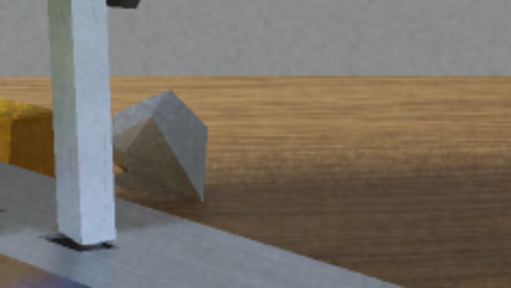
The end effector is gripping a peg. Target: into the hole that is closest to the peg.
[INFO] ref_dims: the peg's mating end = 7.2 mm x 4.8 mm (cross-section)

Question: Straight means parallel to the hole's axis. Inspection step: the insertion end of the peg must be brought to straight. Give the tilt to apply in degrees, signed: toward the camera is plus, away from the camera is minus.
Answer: 6°

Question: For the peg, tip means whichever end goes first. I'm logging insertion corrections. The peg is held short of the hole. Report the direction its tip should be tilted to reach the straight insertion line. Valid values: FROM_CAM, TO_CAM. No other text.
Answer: TO_CAM

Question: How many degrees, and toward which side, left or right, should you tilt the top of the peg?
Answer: 6 degrees, right

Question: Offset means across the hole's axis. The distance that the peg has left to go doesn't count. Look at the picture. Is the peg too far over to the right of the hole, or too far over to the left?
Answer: right

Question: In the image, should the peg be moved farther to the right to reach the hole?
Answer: No

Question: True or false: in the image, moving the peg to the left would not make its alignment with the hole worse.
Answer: True

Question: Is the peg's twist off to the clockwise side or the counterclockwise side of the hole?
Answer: clockwise

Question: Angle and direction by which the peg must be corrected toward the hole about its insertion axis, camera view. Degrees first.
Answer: 13° counterclockwise
